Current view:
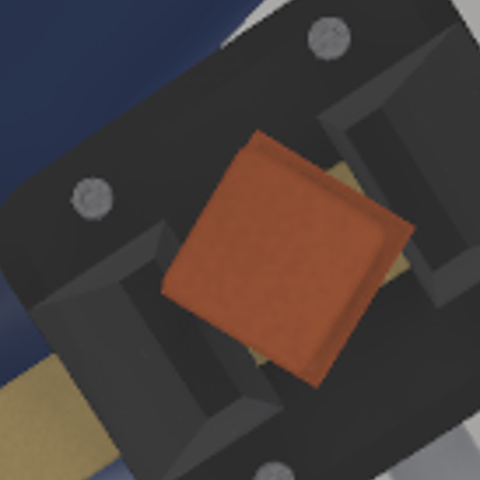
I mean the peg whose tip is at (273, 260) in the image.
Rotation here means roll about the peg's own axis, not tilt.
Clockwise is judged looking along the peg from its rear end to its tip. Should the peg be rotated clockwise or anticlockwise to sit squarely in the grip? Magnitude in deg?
Anticlockwise, 26 degrees
